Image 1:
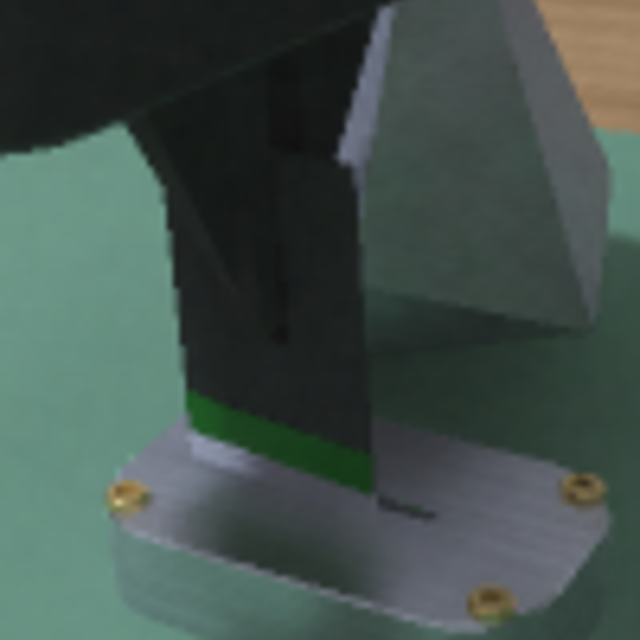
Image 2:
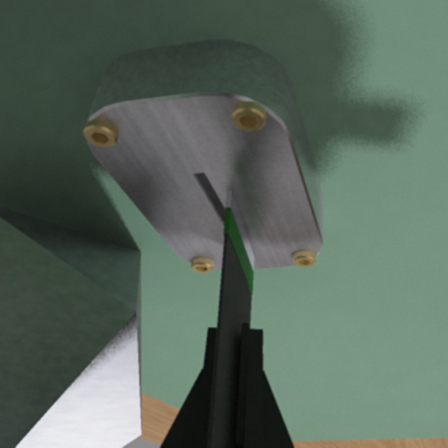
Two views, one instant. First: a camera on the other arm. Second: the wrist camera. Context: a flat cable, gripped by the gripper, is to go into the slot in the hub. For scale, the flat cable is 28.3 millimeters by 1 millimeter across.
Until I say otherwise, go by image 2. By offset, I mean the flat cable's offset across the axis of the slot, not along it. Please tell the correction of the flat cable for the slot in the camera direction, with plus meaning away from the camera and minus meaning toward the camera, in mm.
-4 mm

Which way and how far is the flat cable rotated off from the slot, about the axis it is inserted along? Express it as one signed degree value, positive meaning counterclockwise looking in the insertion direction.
-6°

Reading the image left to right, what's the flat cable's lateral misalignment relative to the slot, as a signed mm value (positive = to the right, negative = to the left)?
+4 mm

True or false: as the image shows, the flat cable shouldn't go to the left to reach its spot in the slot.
False

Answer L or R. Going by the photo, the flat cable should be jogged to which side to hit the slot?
L

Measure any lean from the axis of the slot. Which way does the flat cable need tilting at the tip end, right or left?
Right

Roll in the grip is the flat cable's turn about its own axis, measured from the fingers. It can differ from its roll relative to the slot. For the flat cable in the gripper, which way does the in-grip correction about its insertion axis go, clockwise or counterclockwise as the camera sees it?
clockwise

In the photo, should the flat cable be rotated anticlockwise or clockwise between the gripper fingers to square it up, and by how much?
It should be rotated 12° clockwise between the fingers.
